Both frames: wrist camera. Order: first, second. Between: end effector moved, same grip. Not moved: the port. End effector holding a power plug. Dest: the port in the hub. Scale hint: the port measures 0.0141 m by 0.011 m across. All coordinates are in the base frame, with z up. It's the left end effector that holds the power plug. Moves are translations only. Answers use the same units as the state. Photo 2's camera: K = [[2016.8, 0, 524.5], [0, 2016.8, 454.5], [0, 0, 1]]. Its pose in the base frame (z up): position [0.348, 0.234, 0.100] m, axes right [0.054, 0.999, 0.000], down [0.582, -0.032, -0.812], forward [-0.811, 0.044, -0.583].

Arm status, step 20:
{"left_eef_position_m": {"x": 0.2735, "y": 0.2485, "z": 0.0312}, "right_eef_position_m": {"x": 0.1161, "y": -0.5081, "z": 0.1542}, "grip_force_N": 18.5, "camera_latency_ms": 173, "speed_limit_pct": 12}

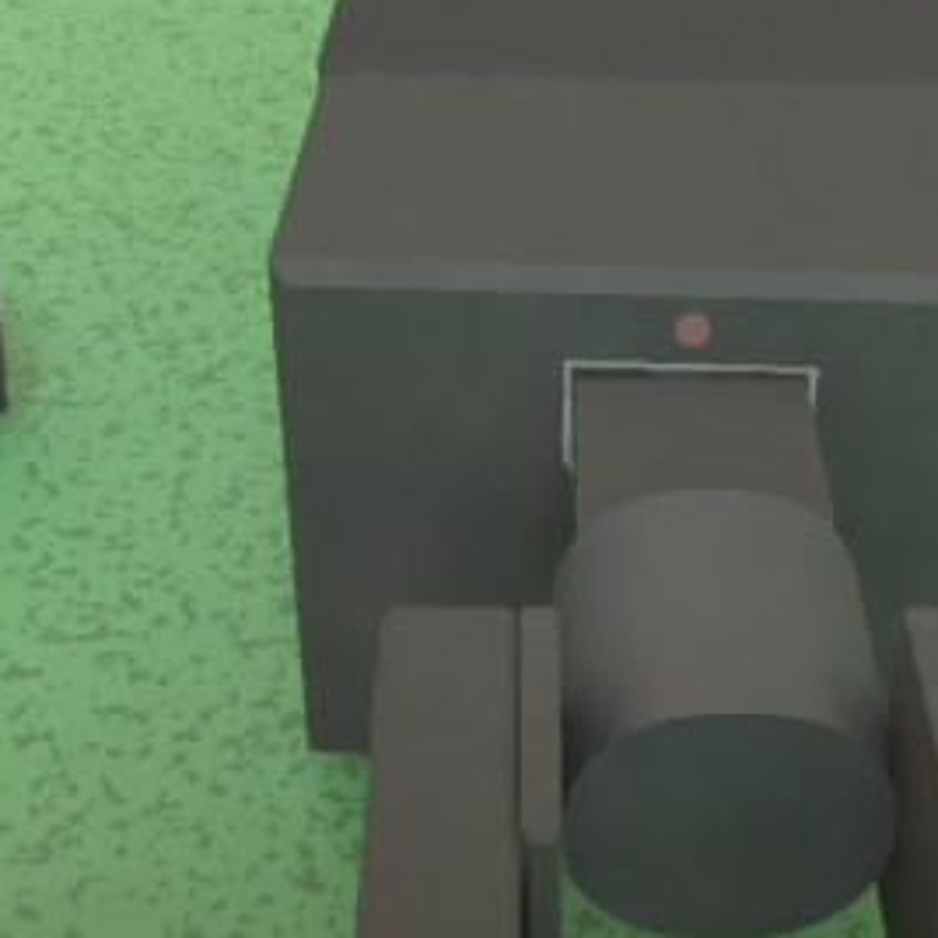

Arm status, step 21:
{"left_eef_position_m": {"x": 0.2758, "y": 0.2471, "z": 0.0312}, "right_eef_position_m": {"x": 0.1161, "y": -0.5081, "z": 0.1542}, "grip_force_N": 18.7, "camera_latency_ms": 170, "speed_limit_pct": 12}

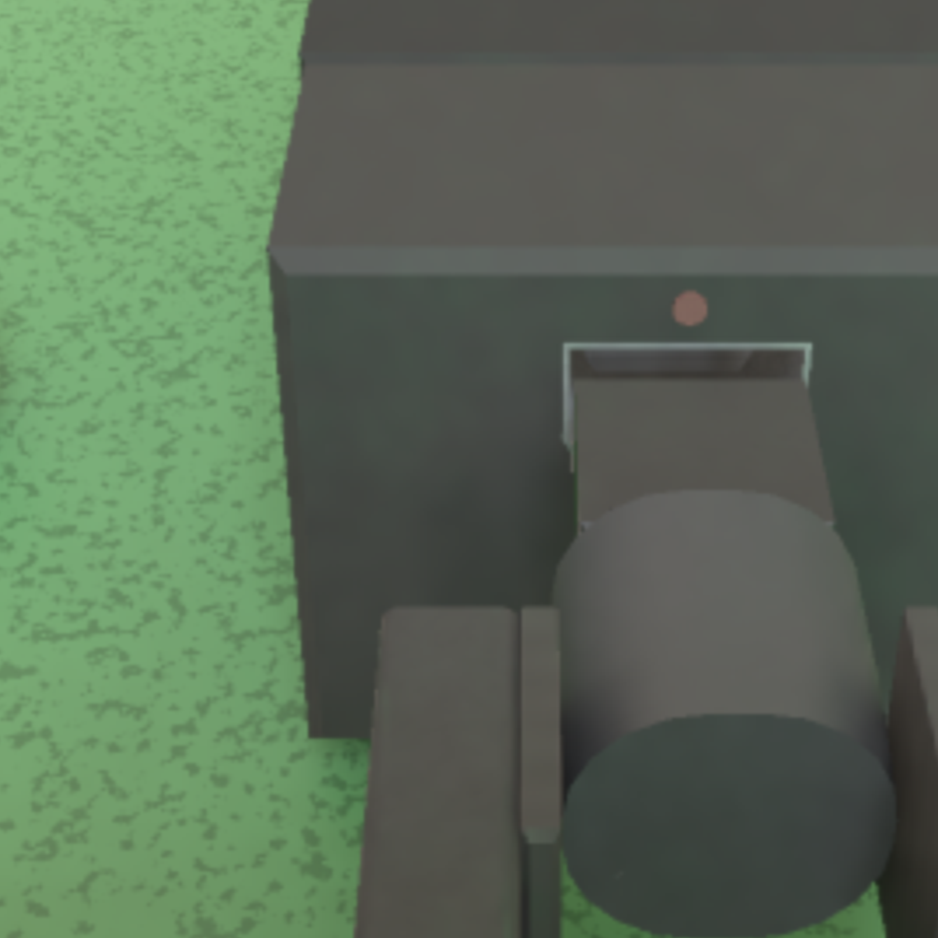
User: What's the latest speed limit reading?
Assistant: 12%
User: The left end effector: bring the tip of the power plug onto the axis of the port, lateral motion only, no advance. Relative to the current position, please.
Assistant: {"x": 0.0000, "y": 0.0000, "z": 0.0000}
